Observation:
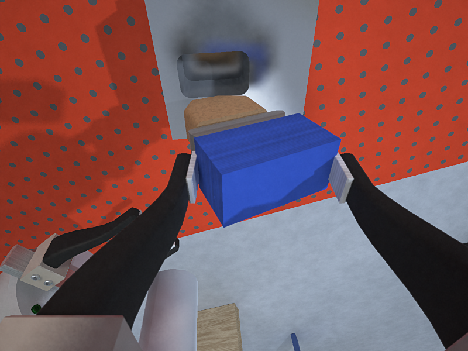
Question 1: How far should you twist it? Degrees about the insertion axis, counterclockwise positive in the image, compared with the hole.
+1.8

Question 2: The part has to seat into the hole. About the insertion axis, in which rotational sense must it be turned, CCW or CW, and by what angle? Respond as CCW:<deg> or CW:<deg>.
CCW:1.8

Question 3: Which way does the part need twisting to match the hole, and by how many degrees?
Counterclockwise, 1.8°

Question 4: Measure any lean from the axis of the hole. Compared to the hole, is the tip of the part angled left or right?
Left.

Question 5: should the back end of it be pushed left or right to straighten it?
left

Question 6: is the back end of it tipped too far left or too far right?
right

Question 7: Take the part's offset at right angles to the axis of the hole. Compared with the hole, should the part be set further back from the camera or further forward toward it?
Further forward

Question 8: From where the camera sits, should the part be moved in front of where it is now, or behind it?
in front

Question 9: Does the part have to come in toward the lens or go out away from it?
in

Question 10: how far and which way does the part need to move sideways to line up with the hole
5 mm right
